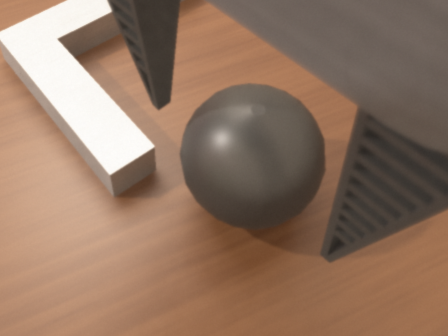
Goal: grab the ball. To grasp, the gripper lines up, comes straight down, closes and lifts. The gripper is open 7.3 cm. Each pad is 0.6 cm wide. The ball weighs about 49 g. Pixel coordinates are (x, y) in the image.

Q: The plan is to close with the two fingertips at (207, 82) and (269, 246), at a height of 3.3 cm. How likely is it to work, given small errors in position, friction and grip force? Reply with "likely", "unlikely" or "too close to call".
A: too close to call
